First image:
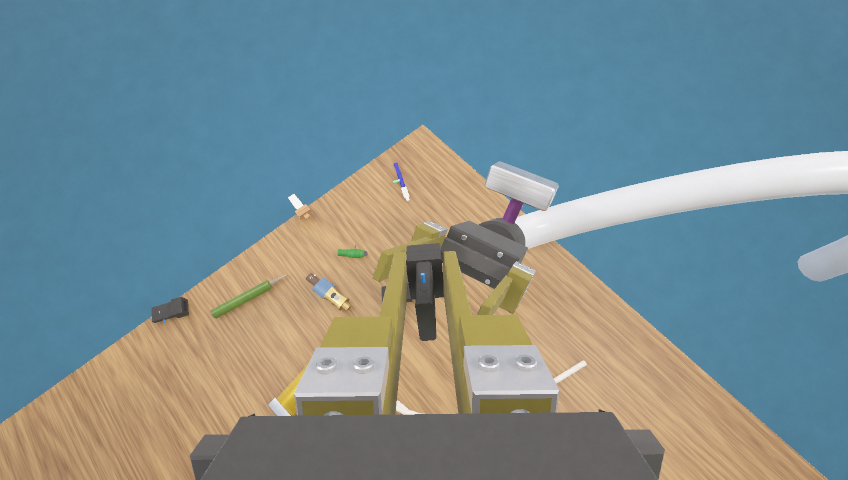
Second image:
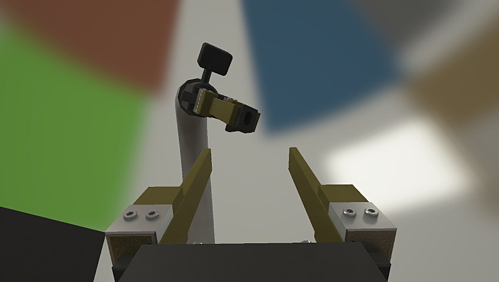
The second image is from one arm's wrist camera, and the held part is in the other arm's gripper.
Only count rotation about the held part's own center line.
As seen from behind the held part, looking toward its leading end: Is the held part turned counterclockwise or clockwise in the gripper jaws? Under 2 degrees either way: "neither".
counterclockwise
